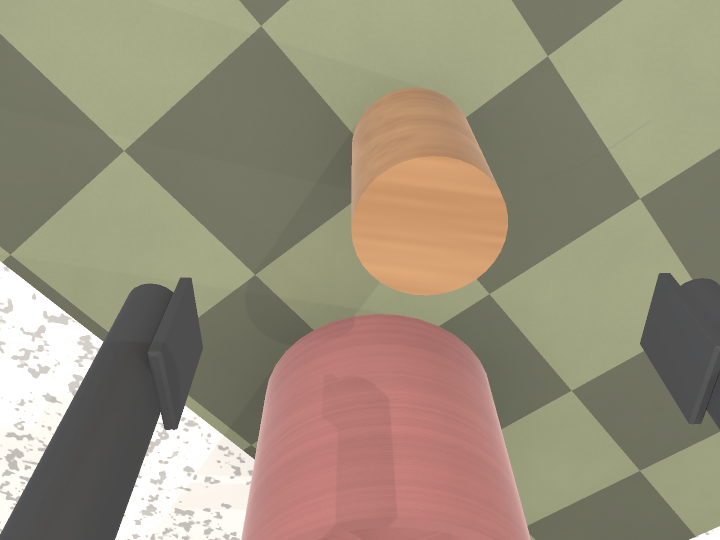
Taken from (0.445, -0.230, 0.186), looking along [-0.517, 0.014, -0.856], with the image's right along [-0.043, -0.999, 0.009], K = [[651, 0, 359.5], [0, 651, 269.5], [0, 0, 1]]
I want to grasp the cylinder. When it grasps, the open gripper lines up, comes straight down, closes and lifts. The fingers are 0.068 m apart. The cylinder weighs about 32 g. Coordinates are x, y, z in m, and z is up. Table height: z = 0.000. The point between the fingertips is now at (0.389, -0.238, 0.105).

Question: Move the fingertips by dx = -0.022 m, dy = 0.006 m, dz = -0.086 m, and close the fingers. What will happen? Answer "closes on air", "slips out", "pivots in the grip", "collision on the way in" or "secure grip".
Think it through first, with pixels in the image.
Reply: Open fingertips: (250, 201) and (492, 199)
Their height above the table: 0.020 m
Way in: clear.
The fingers overlap it by 0.034 m from their tips.
Width at the pads: 0.035 m
Once gripped, the pads press on it about 10° from head-on.
Weight: about 32 g
Center of mass: (419, 183), 0.008 m horizontally from the middle of where it's gripped
The pads can hold that.
Answer: secure grip

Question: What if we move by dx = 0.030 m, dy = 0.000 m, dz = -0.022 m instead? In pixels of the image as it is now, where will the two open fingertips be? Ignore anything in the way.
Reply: (194, 74) and (628, 70)

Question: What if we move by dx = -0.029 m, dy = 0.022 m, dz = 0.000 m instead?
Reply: (102, 453) and (492, 449)
